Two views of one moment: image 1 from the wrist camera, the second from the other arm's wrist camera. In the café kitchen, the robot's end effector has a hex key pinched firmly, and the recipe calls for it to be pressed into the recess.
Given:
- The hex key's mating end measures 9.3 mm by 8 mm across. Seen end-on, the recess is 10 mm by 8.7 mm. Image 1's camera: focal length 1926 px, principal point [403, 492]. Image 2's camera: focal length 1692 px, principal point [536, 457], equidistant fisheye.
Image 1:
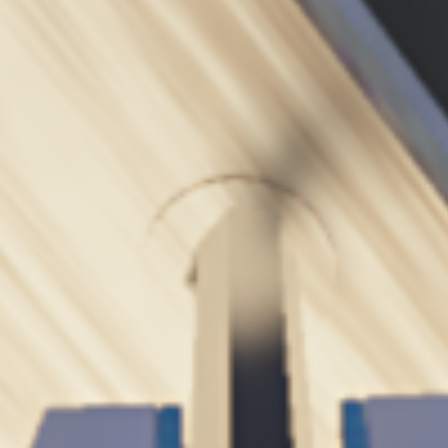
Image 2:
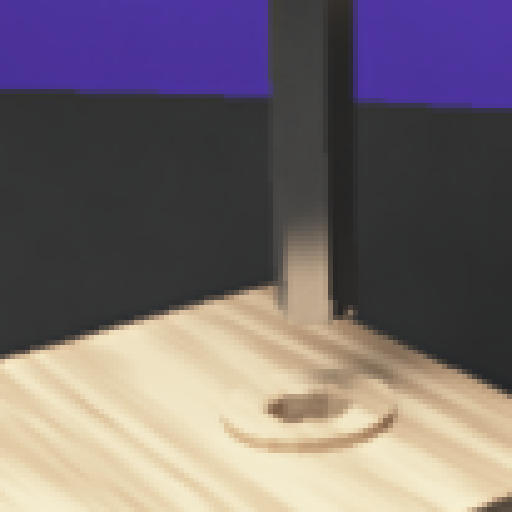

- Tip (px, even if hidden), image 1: [247, 248]
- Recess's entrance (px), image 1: [238, 275]
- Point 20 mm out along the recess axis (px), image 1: [233, 345]
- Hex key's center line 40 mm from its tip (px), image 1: [252, 428]
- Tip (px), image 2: [316, 312]
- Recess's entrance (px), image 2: [308, 403]
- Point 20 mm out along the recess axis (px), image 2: [298, 233]
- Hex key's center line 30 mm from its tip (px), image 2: [311, 53]
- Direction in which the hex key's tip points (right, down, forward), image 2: [-0.03, 0.88, 0.47]
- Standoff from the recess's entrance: 8.7 mm
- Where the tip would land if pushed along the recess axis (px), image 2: [320, 383]
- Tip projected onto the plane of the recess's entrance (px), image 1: [249, 221]

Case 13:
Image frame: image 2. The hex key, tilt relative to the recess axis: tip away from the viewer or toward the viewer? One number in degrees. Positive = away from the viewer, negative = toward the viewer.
+2.4

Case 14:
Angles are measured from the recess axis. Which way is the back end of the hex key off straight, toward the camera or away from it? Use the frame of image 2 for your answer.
Toward the camera, by 2.4°.

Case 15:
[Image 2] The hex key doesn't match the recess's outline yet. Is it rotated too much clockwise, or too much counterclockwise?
It's rotated too much clockwise.

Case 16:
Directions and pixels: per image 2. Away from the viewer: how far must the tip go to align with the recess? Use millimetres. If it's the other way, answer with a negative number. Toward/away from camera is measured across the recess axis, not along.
-5.4
